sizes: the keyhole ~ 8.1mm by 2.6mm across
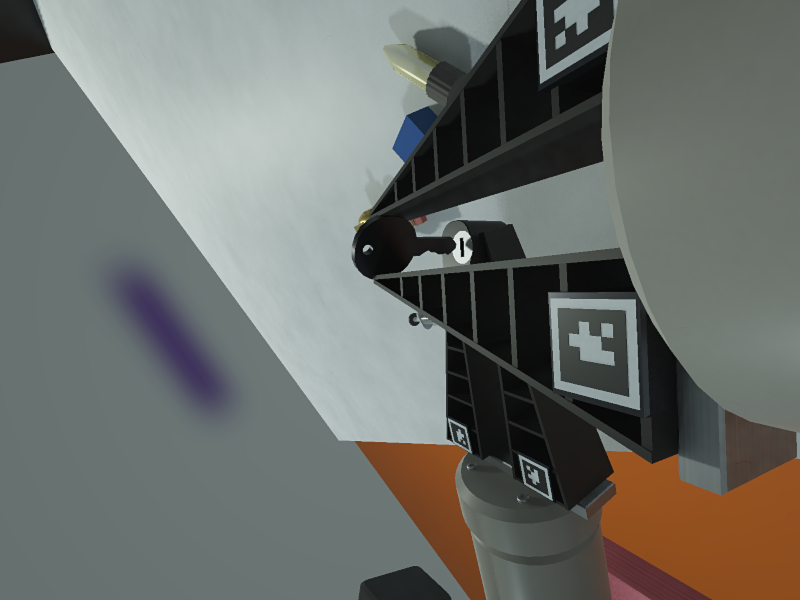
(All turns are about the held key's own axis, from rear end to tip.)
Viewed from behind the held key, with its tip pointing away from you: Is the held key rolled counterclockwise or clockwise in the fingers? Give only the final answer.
clockwise
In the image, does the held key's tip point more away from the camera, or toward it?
away
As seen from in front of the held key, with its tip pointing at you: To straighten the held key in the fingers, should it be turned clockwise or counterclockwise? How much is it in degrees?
clockwise, 30°
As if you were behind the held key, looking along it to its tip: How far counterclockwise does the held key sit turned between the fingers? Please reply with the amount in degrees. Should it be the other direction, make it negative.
-30
